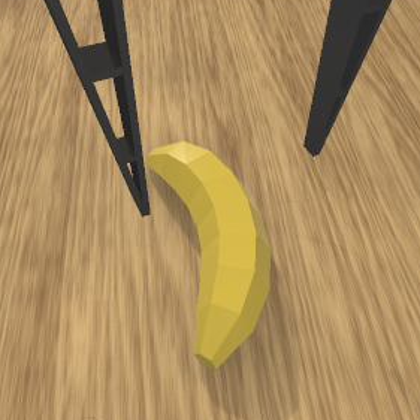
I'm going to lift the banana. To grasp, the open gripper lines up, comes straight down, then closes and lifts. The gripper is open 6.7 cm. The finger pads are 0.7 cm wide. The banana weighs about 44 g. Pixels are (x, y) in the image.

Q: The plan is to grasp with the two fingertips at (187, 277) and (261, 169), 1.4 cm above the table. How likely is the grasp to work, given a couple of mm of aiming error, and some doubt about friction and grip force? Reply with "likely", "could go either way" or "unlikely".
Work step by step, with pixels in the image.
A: Way in: clear.
The fingers overlap it by 1.0 cm from their tips.
They meet a corner or a slope.
That's too steep for friction to hold.
Answer: unlikely
